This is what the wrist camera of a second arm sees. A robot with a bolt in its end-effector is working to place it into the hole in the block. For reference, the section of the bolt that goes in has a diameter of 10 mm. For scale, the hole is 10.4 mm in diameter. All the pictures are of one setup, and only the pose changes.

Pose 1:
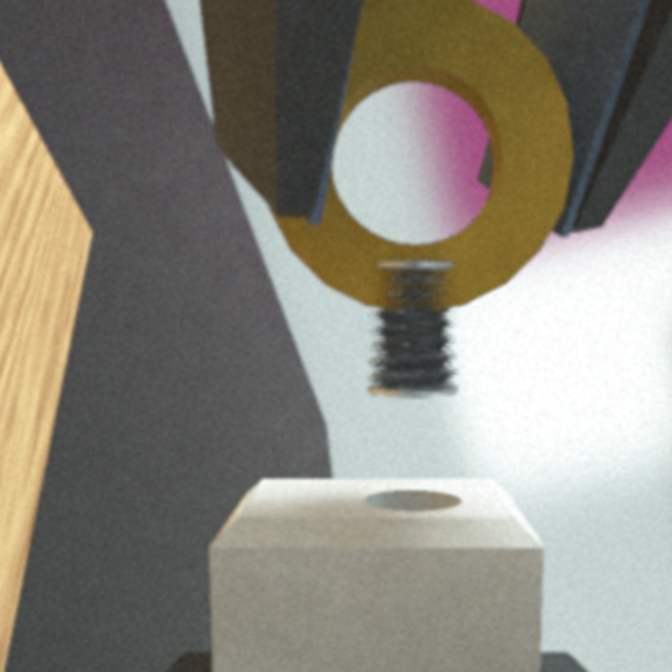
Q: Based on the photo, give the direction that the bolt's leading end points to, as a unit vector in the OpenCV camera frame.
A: [0.00, 0.99, 0.14]

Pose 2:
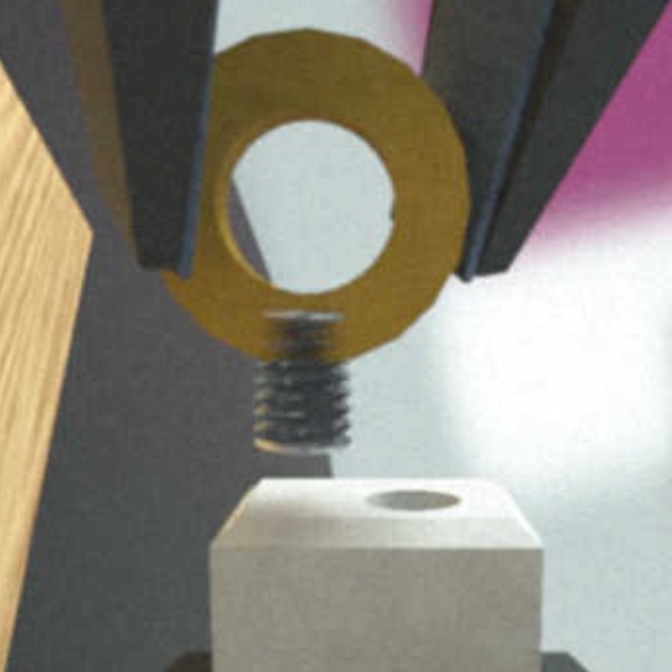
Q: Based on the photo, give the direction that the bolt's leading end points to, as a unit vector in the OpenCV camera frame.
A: [-0.03, 0.99, 0.14]

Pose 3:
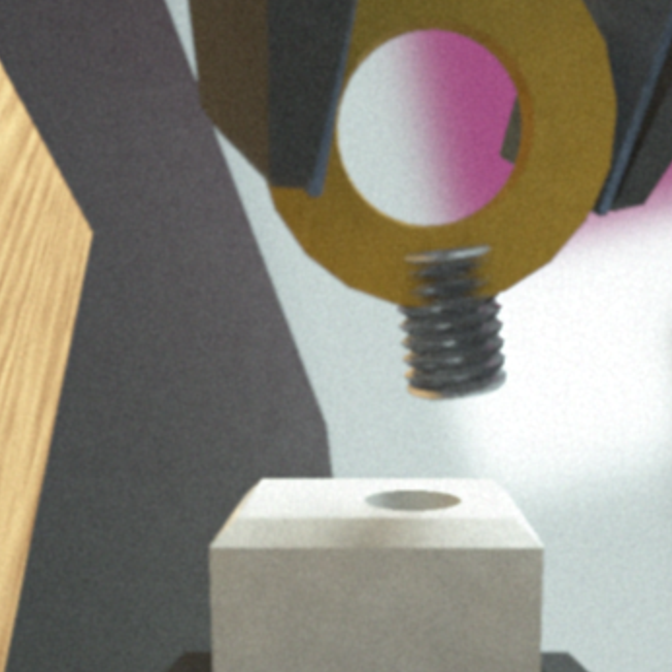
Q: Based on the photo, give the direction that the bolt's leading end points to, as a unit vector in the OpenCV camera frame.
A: [0.12, 0.95, 0.30]

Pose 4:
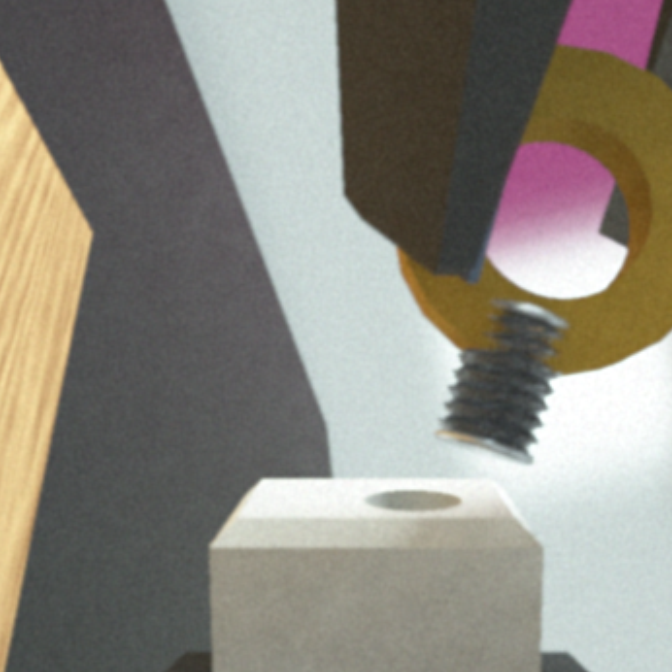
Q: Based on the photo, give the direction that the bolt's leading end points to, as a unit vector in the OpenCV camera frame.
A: [-0.30, 0.95, -0.06]

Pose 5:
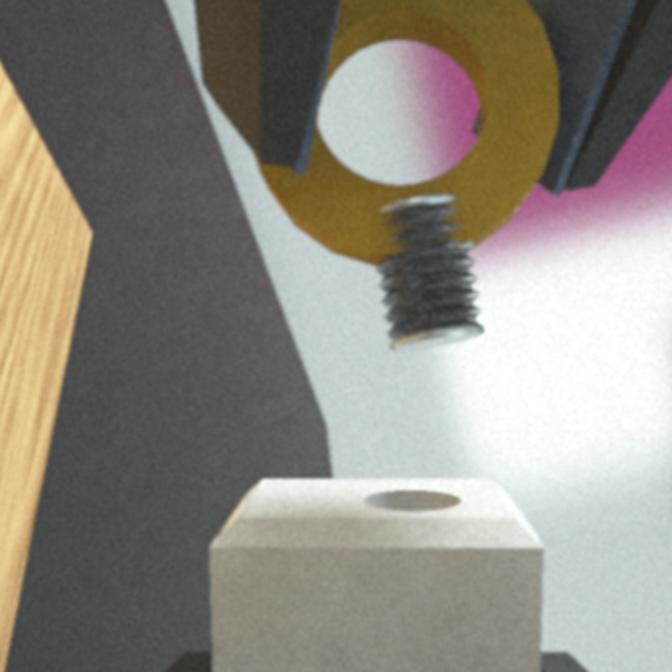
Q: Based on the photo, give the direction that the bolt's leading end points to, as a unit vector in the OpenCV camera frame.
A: [0.16, 0.99, -0.02]

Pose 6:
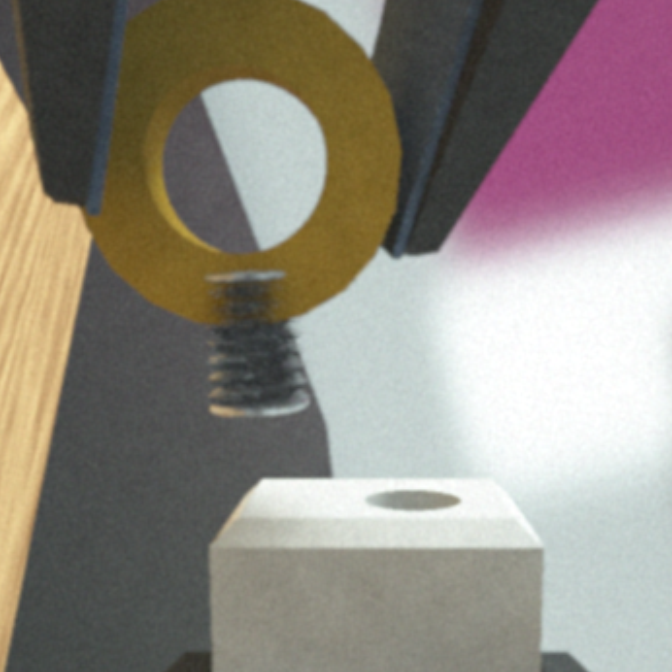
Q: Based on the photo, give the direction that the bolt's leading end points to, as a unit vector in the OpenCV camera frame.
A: [0.06, 0.98, 0.17]

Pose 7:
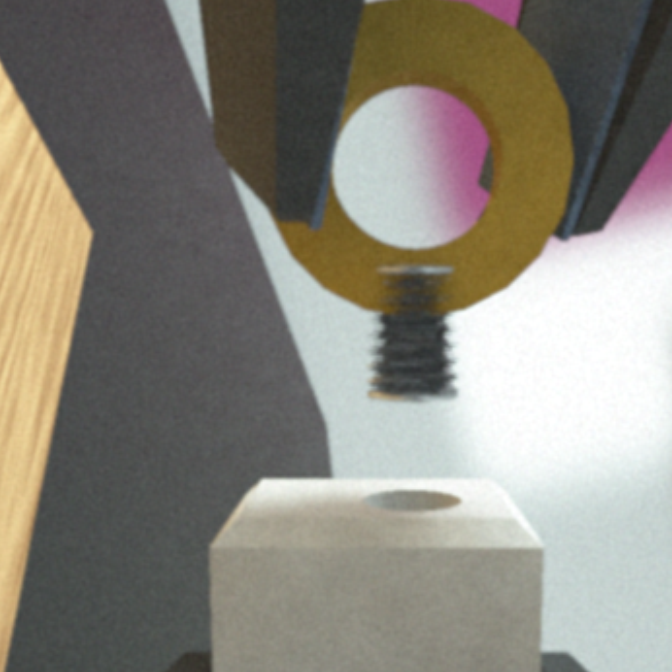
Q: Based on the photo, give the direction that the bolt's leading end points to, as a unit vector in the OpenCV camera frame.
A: [0.00, 0.99, 0.14]

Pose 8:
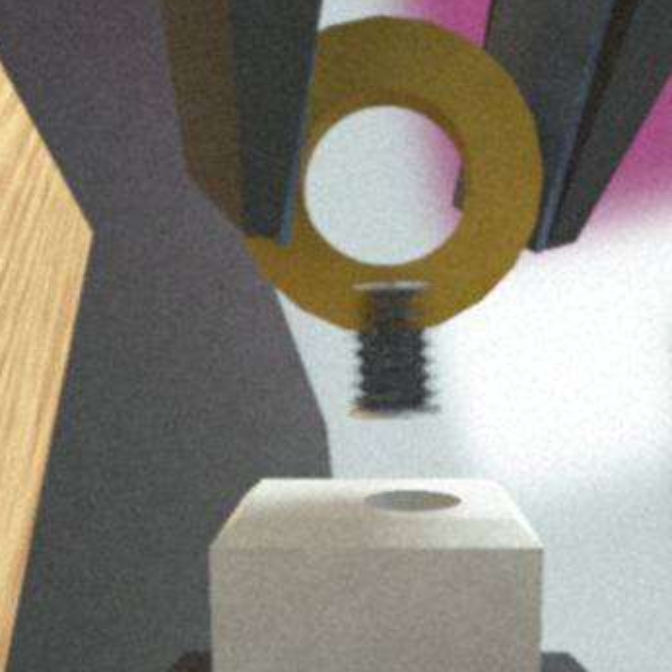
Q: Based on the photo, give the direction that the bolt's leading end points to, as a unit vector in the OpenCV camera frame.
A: [0.04, 0.99, 0.10]
